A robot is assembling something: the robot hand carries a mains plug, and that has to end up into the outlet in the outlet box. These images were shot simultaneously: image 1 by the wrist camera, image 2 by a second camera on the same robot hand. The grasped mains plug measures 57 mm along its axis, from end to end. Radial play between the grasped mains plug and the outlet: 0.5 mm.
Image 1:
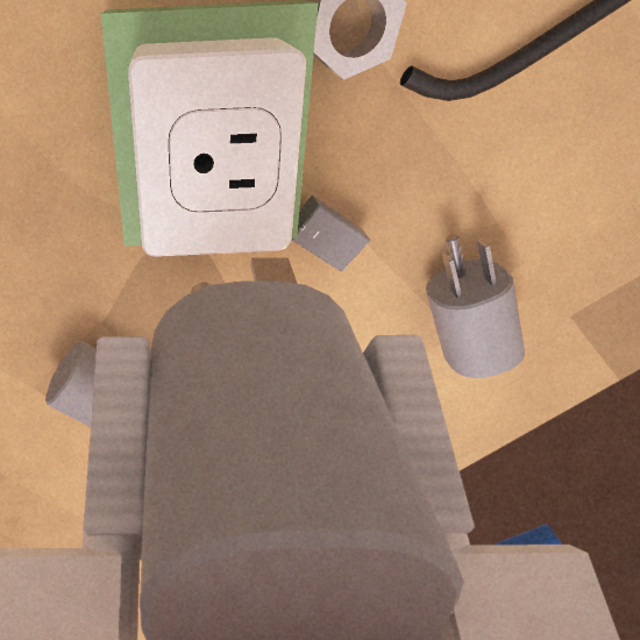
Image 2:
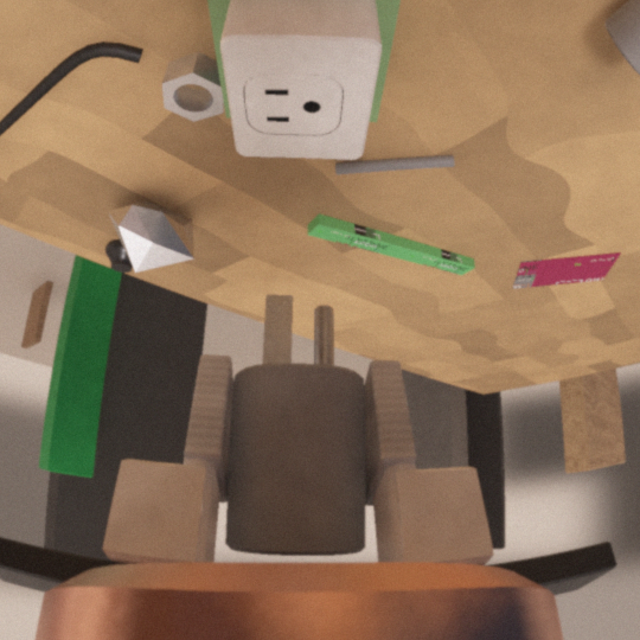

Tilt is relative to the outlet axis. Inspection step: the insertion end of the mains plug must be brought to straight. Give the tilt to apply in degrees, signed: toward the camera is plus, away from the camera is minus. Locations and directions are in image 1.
-3°
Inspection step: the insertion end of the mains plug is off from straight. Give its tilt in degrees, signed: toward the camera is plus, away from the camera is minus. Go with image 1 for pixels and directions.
3°
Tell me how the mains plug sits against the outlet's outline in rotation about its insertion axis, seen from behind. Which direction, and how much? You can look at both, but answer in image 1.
Clockwise, 2 degrees
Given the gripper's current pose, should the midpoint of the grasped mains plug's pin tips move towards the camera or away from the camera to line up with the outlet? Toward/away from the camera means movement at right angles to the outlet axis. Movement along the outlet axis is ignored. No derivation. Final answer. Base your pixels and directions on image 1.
towards
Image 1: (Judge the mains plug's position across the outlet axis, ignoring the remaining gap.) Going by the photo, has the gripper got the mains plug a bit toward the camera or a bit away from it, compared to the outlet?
A bit away from the camera, 1.2 mm.
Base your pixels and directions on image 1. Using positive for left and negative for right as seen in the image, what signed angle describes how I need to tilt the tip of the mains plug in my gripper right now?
2°
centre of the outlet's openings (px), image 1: [224, 162]
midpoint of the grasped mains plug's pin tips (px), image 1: [236, 291]
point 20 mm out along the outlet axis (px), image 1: [232, 186]
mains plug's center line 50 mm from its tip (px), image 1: [284, 554]
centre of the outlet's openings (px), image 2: [293, 106]
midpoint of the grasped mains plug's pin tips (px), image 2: [300, 307]
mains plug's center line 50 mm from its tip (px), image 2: [295, 517]
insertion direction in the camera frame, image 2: [0.03, -0.91, 0.42]
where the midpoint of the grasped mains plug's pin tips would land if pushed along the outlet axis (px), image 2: [307, 101]
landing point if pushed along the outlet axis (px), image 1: [209, 172]
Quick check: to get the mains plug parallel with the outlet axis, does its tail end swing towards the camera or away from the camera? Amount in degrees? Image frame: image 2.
away, 3 degrees
